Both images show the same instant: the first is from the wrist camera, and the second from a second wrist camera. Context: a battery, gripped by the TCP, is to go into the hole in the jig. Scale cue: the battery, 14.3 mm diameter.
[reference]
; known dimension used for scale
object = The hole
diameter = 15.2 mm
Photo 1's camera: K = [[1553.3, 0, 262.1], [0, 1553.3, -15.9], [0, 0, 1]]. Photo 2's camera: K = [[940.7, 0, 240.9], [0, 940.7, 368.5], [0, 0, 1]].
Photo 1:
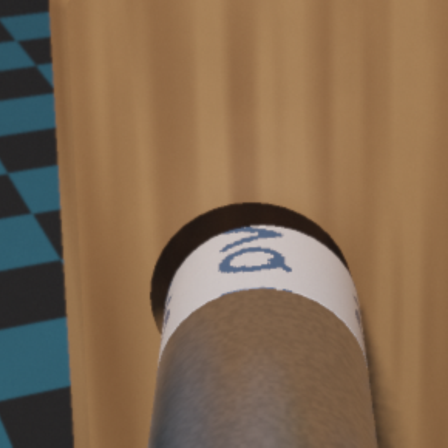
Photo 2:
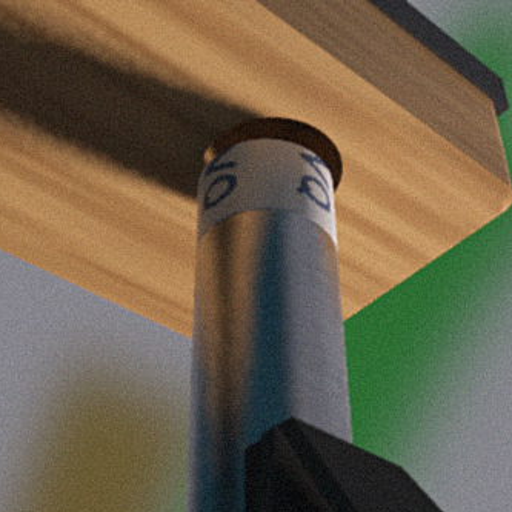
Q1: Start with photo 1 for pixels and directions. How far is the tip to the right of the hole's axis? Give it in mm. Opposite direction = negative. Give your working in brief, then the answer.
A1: Tip at [262, 312], hole at [251, 295]
Gap along the axis ≈ 2.0 mm
Pushed straight in, it lands at [262, 300]
Its miss has a component of 11.0 px to the right
Scale that way ≈ 13.39 px/mm
Offset = 11.0 / 13.39 = 0.8 mm
So: 0.8
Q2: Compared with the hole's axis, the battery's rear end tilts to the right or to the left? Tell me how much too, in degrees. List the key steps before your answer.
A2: Tip at [262, 312]
10 mm back along its center line: [262, 383]
If it were straight, that would be at [262, 383]
The difference has a component of 0.0 px to the left
At about 14.86 px/mm, that's 0.0 / 14.86 = 0.0 mm
Its rear end leans asin(0.0 / 10) = 0° that way
So: 0 degrees
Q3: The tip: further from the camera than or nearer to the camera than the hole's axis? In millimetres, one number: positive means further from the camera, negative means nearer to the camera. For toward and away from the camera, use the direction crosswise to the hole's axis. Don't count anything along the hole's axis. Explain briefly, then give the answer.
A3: Photo 1: tip at [262, 312], hole at [251, 295]
Photo 2: tip at [264, 188], hole at [272, 172]
Let g be the gap along the axis, d the offset away from photo 1's camera, and s the offset to the right in photo 1
s ≈ 0.8 mm
In photo 1 it looks 1.2 mm out along the axis: 0.46 g + 0.89 d - 0.01 s = 1.2
In photo 2 it looks 1.6 mm out along the axis: 0.69 g - 0.5 d + 0.53 s = 1.6
Solving: g = 2.0 mm, d = 0.3 mm
So: 0.3
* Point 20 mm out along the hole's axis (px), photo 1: [249, 446]
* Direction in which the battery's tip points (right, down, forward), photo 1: [0.00, -0.28, 0.96]
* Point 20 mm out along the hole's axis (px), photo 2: [275, 319]
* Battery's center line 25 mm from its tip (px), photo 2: [268, 382]
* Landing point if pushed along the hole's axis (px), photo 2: [264, 175]
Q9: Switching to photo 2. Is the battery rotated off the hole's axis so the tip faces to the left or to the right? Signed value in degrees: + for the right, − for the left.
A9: 0
